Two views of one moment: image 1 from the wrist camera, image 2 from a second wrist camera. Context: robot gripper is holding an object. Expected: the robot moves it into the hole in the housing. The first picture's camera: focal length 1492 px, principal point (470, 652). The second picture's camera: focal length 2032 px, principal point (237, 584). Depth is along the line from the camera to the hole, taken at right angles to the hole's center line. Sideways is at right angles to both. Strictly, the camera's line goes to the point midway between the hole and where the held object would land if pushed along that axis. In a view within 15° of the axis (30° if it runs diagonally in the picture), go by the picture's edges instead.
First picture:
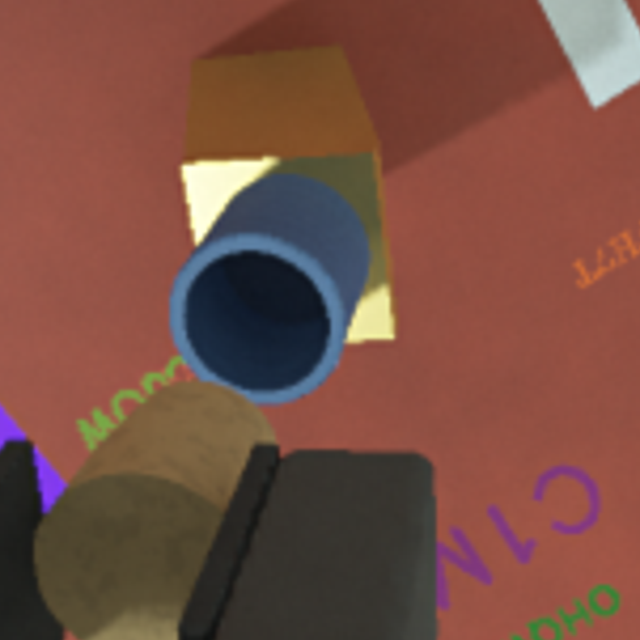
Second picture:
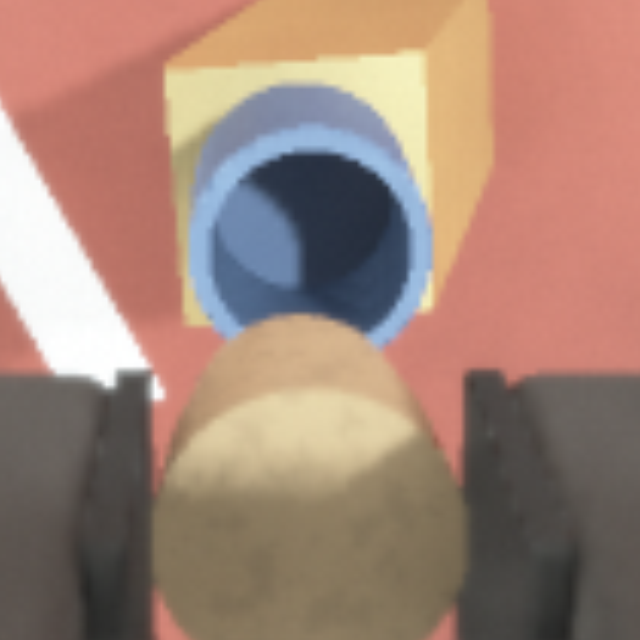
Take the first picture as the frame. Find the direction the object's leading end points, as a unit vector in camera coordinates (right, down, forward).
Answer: [0.05, -0.54, 0.84]
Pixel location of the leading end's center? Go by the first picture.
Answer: (203, 451)
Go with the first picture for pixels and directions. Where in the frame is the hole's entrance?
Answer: (256, 323)
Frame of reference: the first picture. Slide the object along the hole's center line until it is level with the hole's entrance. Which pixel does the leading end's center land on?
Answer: (273, 306)
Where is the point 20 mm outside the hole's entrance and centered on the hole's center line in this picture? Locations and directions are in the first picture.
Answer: (225, 386)
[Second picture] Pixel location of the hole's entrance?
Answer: (310, 253)
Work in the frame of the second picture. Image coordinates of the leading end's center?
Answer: (297, 418)
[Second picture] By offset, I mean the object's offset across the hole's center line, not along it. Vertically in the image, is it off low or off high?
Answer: Low
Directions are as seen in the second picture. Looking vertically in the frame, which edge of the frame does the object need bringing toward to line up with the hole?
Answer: The top edge
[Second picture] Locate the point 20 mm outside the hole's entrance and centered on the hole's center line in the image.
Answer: (319, 310)
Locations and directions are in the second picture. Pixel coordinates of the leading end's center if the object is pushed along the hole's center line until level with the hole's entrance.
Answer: (285, 277)
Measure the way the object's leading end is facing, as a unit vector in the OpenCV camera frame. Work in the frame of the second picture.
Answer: [0.00, -0.37, 0.93]
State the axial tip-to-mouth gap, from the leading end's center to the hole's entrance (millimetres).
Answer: 41.4 mm
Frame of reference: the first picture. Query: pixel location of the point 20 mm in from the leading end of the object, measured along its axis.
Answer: (156, 549)
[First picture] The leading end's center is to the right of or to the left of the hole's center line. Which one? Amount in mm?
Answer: right, 0.9 mm
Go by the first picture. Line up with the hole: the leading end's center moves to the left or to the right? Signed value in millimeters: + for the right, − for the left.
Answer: -0.9
